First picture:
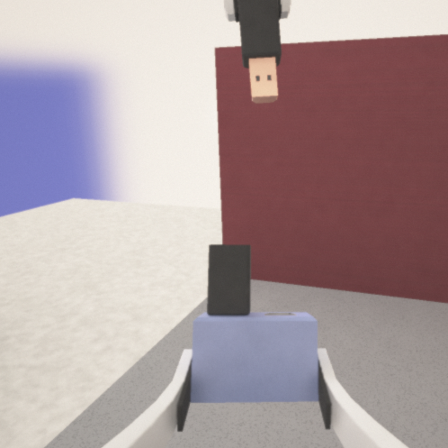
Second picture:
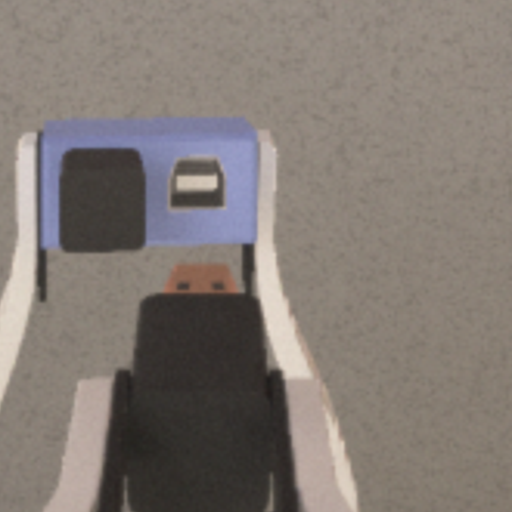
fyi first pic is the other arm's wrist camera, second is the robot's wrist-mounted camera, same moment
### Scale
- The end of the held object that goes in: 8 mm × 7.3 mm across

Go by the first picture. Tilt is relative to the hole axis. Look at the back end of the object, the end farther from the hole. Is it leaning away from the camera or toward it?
Toward it
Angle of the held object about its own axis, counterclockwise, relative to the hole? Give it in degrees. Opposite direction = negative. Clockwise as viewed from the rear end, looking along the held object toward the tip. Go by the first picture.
0
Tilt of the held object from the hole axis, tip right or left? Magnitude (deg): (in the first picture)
5 degrees right
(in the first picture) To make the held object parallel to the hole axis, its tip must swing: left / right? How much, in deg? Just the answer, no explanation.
5 degrees left
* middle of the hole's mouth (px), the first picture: [280, 314]
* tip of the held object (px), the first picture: [264, 100]
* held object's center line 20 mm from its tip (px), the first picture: [259, 35]
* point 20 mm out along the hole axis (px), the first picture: [280, 246]
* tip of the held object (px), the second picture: [200, 295]
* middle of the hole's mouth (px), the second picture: [197, 183]
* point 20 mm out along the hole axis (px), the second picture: [208, 207]
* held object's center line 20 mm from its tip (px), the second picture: [199, 386]
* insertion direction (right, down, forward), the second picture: [-0.13, -0.01, 0.99]
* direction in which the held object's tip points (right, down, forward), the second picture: [-0.04, -0.18, 0.98]
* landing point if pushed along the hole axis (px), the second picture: [165, 186]
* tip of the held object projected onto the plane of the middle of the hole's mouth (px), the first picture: [263, 314]
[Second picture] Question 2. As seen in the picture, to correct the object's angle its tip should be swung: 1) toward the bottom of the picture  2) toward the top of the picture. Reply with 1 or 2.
1
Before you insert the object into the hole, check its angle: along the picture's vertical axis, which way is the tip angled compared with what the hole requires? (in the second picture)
Up
